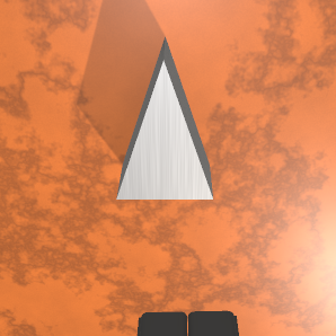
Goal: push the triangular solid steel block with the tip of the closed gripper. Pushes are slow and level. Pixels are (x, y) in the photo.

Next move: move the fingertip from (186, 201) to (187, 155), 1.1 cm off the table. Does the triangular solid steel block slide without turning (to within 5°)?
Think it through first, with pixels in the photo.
In the photo, it goes mostly up.
The center of mass is at (165, 141). Projected to the push's height, it's at (165, 134).
The push's line passes right of the center of mass.
Pushing up, right of the center of mass, turns it counterclockwise.
Answer: No.
